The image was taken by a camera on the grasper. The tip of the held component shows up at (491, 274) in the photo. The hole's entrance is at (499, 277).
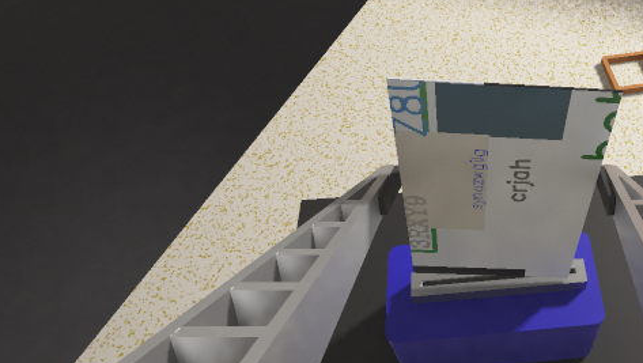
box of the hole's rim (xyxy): [423, 268, 573, 285]
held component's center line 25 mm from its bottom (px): (494, 234)
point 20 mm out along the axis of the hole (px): (498, 250)
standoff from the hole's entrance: 3 mm
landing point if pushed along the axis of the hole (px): (491, 277)
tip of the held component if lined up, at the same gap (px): (499, 273)

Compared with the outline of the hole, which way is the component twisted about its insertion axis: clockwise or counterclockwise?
It's twisted clockwise.

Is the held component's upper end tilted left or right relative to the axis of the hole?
right

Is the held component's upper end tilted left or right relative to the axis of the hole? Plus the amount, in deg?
3° right

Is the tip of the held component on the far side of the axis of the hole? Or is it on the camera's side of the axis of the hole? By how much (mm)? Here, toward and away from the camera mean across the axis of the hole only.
0 mm

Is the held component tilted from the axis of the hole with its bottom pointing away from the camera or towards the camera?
towards

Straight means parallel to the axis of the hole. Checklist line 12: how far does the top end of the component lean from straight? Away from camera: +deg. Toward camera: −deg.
4°
